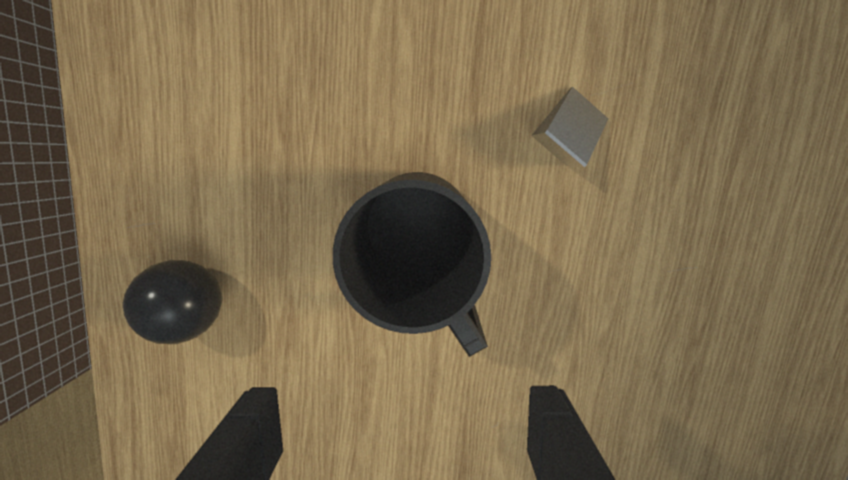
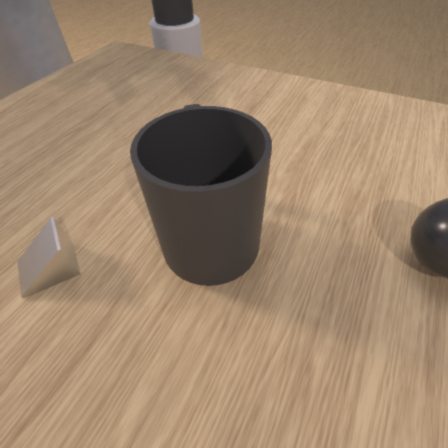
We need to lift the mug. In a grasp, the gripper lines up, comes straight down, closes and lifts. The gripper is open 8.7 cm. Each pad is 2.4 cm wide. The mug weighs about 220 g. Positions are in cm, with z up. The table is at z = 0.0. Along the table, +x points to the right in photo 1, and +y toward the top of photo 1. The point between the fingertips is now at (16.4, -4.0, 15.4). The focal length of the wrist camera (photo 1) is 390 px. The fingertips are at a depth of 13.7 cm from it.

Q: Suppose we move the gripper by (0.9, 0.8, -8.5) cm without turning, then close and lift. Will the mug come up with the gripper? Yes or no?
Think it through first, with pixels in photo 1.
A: Open fingertips: (352, 307) and (507, 305)
Their height above the table: 6.9 cm
Way in: clear.
The fingers overlap it by 2.5 cm from their tips.
Width at the pads: 6.7 cm
Once gripped, the pads press on it head-on.
Weight: about 220 g
Center of mass: (420, 245), 2.7 cm horizontally from the middle of where it's gripped
The pads can hold that.
Answer: Yes

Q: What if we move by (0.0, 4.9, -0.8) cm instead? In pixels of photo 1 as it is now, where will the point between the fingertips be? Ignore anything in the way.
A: (403, 280)

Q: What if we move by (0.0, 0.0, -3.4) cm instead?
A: (408, 368)

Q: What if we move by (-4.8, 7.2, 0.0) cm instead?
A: (249, 215)

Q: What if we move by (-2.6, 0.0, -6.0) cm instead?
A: (360, 340)

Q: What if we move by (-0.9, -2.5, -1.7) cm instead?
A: (386, 444)

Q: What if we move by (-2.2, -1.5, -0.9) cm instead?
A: (349, 439)

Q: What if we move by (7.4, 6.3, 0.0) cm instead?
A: (634, 244)
